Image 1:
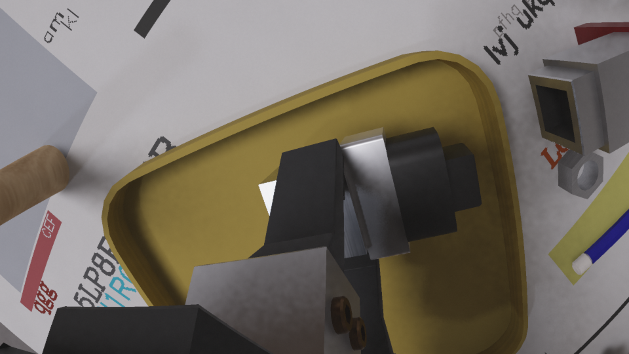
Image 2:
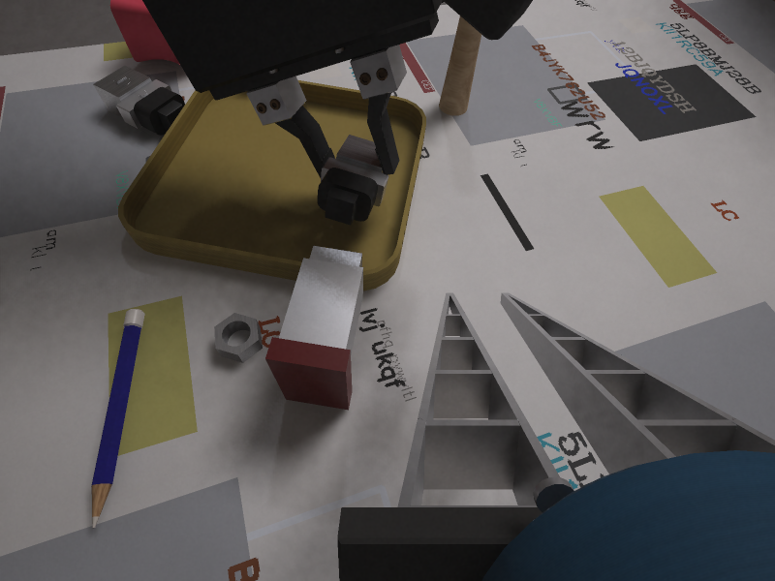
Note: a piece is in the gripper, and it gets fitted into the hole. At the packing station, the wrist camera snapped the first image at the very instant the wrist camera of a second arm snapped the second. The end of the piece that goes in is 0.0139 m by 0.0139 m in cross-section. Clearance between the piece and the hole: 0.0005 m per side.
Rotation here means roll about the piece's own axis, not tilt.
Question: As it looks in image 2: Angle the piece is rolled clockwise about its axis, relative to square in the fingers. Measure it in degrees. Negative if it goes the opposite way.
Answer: 29.9
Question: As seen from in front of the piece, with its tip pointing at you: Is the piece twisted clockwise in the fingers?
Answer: yes
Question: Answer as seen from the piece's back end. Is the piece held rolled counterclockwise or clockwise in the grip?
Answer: counterclockwise
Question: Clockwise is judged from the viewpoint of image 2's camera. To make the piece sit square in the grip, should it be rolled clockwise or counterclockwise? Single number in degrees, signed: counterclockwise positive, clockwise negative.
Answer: 29.9
